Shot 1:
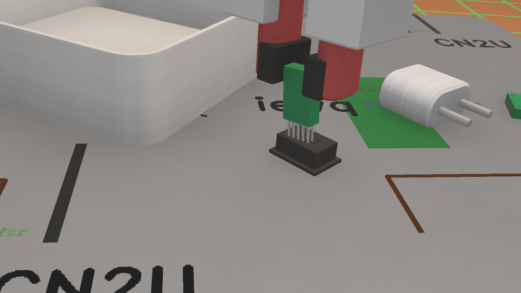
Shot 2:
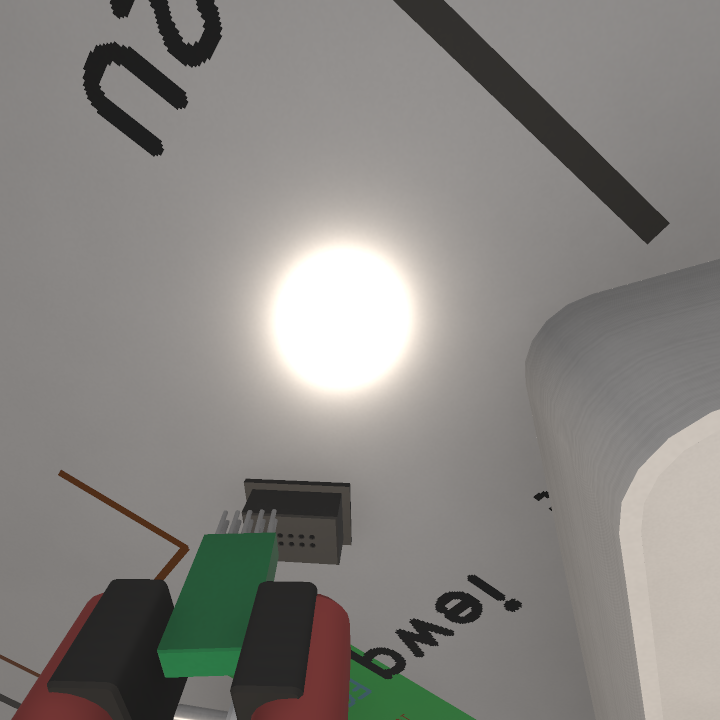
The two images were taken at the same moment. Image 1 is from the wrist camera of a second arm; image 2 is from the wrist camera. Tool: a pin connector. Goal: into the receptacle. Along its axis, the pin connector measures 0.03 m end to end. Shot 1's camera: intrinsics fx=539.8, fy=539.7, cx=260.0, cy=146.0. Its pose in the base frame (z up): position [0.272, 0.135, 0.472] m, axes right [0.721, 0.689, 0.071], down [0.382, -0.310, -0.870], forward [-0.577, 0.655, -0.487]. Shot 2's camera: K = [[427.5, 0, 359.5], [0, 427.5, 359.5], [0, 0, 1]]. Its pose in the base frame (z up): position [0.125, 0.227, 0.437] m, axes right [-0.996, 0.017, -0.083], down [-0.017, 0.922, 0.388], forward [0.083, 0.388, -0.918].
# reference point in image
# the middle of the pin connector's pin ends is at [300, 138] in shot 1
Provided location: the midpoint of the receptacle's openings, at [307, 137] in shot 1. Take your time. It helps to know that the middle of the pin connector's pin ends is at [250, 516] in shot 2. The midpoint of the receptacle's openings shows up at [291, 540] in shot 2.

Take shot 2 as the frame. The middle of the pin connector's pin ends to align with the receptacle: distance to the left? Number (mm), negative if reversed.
-10.3
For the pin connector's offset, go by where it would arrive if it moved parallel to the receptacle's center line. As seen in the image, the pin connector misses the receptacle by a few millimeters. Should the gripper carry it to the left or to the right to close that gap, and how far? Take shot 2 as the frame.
To the right, 10.3 mm
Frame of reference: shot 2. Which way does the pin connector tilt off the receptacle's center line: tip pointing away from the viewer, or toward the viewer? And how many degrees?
Away, 2 degrees
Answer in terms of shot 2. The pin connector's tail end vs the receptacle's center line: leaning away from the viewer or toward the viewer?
Toward
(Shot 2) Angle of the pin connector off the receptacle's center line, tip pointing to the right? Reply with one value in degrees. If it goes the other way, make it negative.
-6
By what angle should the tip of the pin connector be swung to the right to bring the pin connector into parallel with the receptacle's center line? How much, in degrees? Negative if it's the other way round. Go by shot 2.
+6
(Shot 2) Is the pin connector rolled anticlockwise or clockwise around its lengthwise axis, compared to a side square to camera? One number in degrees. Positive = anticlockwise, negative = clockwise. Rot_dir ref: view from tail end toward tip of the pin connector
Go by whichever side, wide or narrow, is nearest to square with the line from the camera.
+19
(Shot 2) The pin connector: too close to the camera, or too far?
Too close
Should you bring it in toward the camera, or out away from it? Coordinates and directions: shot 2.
Out away from it
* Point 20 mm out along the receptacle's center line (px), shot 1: [312, 95]
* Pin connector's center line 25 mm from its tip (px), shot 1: [301, 79]
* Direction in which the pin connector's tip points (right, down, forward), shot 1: [0.01, 0.91, 0.42]
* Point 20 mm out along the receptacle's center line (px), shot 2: [267, 620]
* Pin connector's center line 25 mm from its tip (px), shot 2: [216, 631]
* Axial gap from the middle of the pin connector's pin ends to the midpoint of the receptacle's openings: 6.7 mm
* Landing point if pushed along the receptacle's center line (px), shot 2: [260, 494]
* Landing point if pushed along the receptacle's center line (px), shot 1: [298, 152]
